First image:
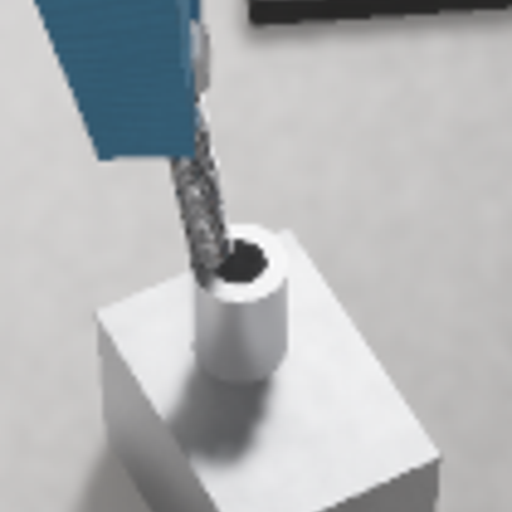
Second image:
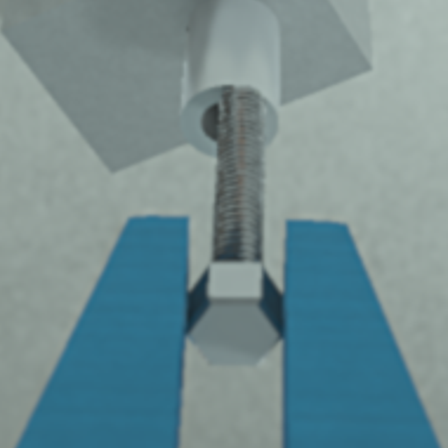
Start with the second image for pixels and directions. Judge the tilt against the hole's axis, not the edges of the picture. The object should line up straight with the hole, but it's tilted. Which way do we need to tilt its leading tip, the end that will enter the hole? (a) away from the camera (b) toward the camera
b
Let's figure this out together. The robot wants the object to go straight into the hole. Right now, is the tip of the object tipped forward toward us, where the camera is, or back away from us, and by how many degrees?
Back away from us, 6 degrees.
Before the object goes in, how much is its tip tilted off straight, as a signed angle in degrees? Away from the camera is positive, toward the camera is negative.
+6°
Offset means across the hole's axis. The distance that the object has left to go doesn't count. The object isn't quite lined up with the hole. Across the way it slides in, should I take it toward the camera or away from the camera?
away
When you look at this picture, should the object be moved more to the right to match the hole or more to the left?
left
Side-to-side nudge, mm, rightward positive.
-1.1 mm
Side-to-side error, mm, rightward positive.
1.1 mm
